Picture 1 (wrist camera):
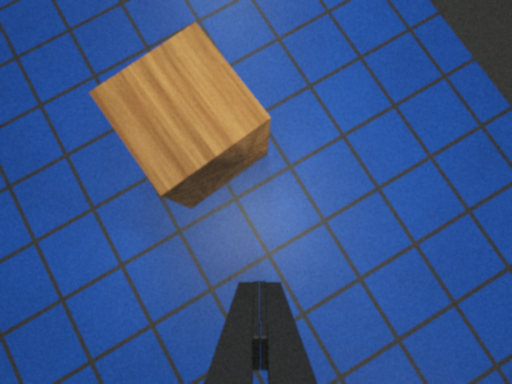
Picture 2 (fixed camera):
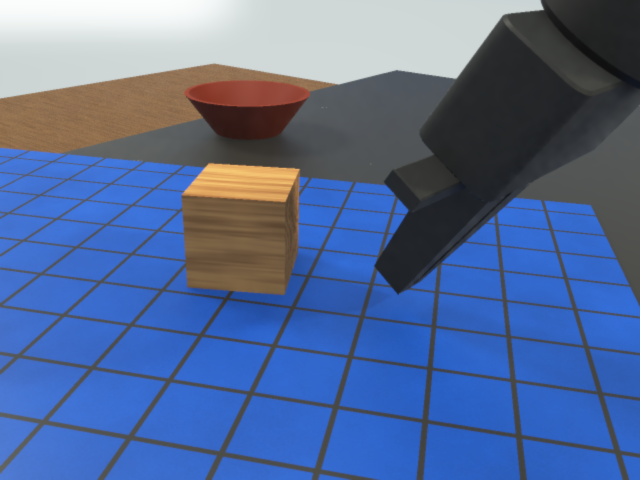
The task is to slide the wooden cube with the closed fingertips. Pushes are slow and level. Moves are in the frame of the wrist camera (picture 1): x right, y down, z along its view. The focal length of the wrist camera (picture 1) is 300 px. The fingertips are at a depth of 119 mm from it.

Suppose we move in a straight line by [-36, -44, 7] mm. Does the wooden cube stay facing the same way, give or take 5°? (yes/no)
no

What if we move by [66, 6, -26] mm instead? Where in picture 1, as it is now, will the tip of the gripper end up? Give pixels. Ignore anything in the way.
[473, 344]
